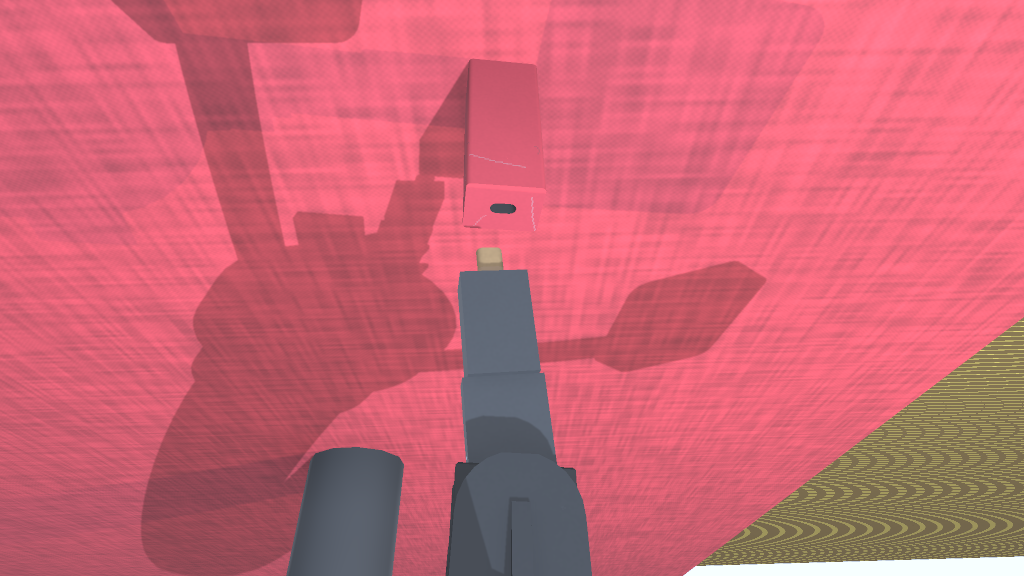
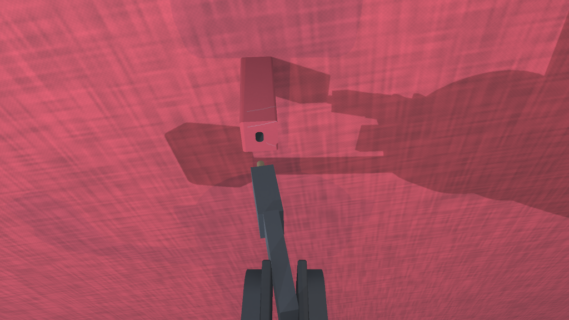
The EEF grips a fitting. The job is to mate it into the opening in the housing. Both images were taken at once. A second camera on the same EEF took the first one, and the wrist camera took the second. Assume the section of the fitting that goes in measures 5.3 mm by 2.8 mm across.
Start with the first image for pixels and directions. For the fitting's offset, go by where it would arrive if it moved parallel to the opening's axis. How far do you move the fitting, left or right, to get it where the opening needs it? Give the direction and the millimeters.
3.2 mm right
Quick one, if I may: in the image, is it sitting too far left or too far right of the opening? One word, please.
left
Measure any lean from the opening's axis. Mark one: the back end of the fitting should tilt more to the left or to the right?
left
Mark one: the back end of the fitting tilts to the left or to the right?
right
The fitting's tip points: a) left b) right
a
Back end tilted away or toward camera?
away
